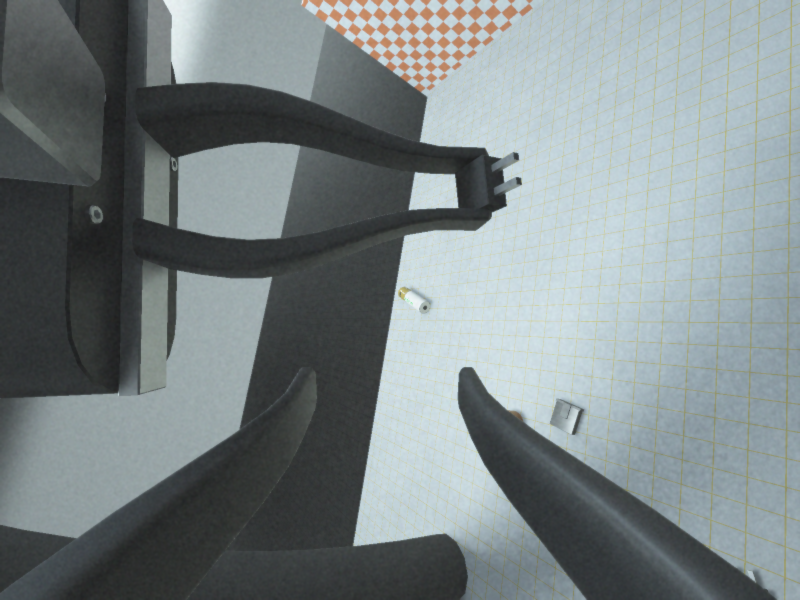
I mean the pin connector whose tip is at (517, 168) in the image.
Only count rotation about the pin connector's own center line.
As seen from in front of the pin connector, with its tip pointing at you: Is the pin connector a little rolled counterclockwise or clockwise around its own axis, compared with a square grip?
counterclockwise
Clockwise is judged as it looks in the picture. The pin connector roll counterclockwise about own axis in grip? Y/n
yes
